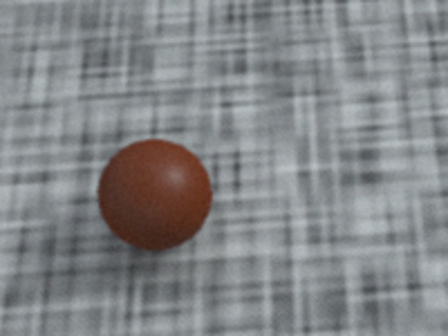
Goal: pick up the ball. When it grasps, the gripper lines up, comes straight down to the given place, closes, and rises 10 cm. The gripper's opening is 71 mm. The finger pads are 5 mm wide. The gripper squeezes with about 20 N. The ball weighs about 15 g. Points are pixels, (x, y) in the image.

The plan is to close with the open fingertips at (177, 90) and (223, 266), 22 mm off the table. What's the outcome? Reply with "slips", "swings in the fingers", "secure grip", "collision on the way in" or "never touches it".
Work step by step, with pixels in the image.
Way in: clear.
The fingers overlap it by 8 mm from their tips.
They meet a corner or a slope.
That's too steep for friction to hold.
Answer: slips
